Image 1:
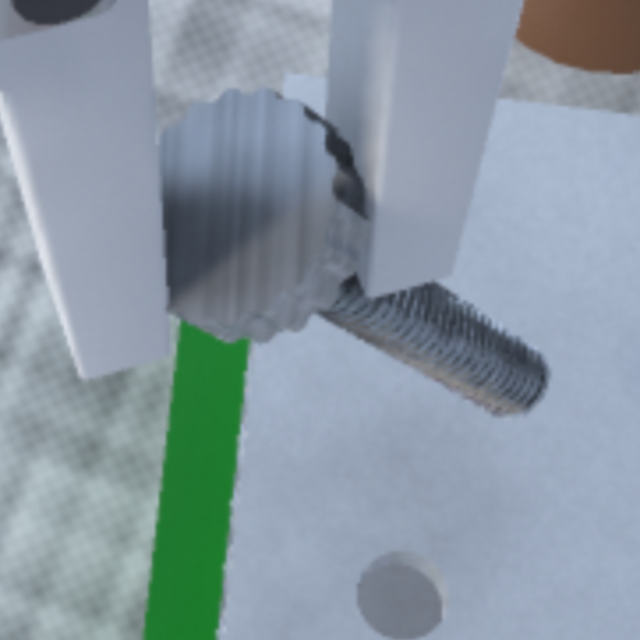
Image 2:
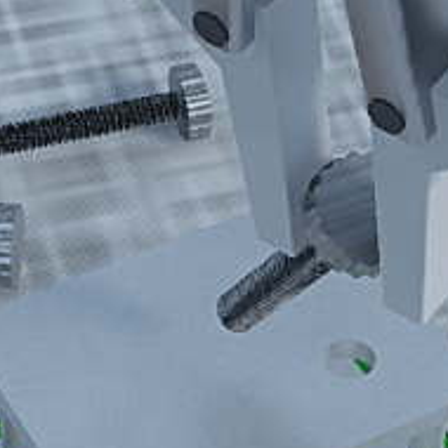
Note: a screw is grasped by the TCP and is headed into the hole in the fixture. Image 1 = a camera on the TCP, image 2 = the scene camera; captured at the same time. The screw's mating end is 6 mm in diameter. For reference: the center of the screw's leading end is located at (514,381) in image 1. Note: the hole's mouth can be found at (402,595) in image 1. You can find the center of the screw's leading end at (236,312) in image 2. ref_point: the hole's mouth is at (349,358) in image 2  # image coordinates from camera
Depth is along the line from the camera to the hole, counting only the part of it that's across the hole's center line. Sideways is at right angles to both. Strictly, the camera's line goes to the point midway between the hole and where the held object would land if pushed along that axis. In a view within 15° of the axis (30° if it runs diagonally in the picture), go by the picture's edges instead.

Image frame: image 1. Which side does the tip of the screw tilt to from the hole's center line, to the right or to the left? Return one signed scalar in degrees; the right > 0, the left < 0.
27.7
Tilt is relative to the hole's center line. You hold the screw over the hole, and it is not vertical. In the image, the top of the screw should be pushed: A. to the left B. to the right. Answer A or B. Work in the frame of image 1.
B
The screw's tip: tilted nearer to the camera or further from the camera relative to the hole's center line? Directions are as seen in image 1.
further
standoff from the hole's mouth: 11.1 mm
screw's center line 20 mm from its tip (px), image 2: (296,265)
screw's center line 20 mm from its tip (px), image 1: (395,308)
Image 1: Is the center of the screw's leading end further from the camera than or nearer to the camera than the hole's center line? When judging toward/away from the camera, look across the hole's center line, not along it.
further
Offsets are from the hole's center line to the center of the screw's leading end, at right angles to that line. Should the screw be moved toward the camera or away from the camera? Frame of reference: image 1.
toward the camera
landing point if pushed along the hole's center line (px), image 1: (490,431)
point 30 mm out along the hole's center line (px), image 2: (358,197)
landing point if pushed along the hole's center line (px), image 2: (236,369)
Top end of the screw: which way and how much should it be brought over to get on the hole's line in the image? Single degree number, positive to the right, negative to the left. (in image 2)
-22.3°
